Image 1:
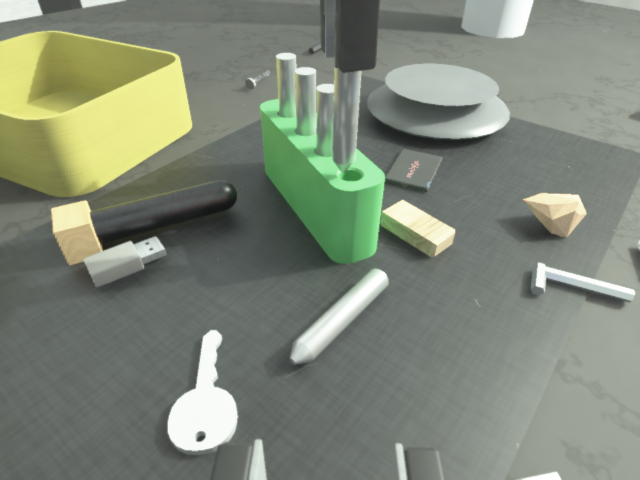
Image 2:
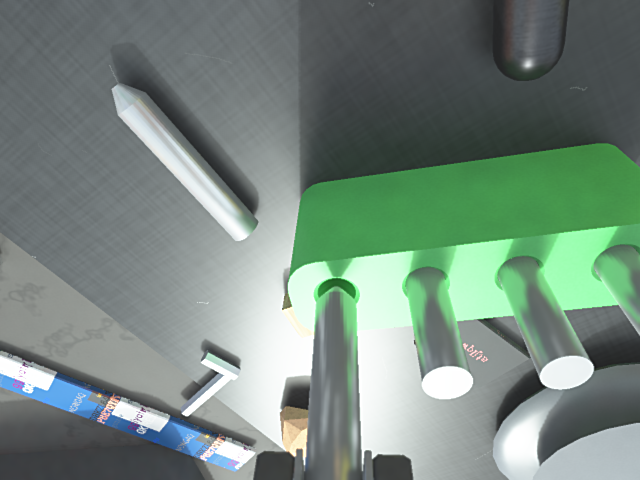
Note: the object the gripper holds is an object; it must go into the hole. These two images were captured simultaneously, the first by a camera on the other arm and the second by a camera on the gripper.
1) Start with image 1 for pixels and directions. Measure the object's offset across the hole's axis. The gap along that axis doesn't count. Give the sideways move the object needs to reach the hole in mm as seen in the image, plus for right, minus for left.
+3.5 mm
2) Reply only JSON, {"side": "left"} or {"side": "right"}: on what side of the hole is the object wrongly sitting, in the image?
{"side": "left"}
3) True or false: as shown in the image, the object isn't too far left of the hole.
False
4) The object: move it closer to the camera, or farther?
Farther
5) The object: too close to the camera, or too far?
Too close
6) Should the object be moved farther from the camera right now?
Yes
